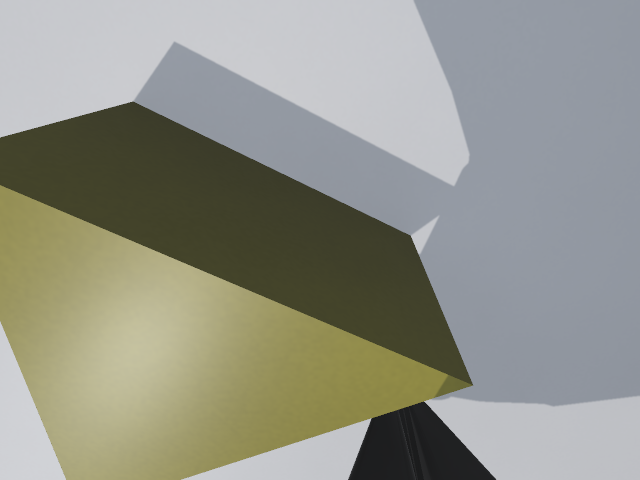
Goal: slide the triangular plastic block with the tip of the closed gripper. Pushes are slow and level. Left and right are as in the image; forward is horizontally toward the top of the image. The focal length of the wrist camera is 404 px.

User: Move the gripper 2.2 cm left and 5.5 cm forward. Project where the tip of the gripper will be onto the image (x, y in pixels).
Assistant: [292, 161]

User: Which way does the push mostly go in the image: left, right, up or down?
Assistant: up

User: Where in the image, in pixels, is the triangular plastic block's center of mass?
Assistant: [215, 286]

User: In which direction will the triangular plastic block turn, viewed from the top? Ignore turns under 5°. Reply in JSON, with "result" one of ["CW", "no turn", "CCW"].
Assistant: {"result": "CCW"}
